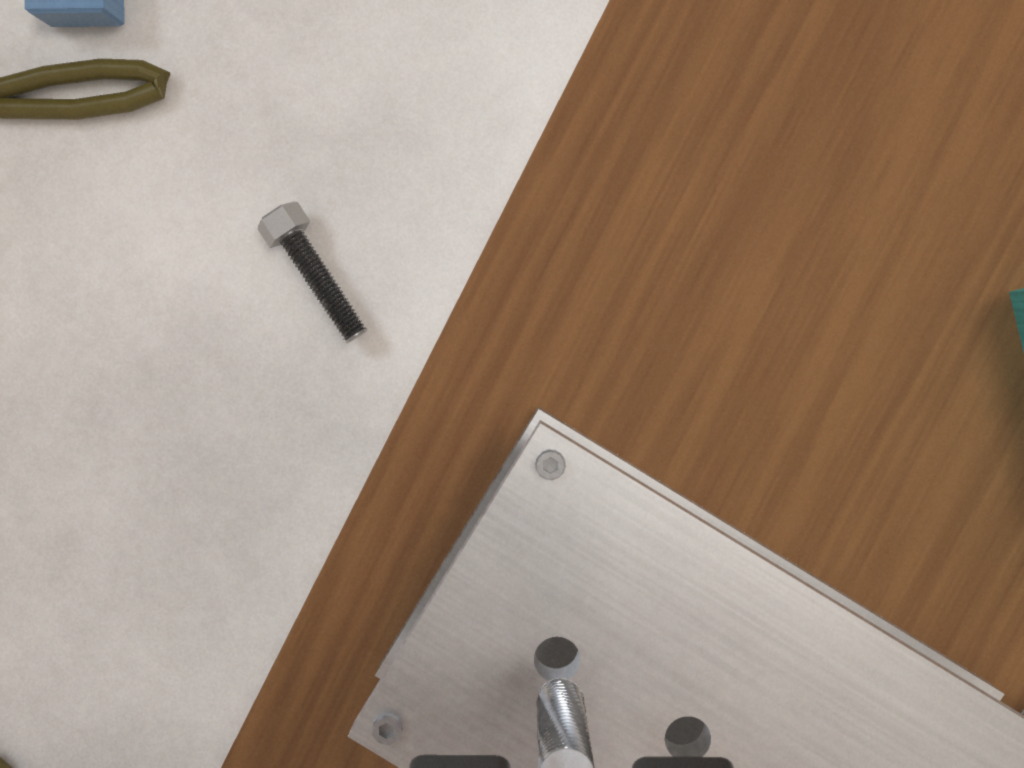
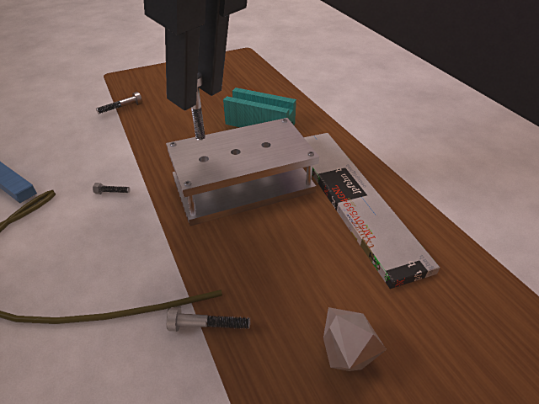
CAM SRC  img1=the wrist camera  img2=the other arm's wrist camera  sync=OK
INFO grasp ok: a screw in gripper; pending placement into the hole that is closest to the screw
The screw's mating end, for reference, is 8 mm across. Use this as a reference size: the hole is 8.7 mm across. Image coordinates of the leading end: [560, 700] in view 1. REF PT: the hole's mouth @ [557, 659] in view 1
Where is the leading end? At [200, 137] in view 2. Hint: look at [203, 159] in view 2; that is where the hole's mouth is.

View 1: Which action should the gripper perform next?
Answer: It's lined up and straight, so slide it straight in.
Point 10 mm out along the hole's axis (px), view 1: [558, 677]
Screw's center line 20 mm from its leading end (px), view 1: [564, 751]
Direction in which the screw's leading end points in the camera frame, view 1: [0.02, -0.05, 1.00]
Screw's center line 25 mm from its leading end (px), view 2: [196, 110]
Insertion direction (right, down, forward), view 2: [0.00, 0.73, 0.68]
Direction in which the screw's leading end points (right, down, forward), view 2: [0.00, 0.73, 0.68]
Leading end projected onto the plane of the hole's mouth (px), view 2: [203, 159]
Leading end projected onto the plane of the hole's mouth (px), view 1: [556, 658]
